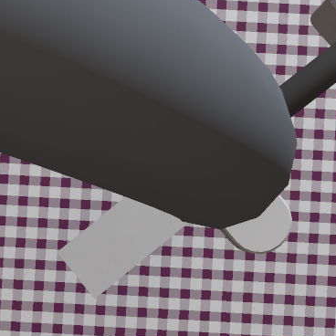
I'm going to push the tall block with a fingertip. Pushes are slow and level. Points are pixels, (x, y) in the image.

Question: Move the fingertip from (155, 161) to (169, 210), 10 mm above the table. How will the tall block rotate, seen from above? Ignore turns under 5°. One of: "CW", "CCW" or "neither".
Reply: CW
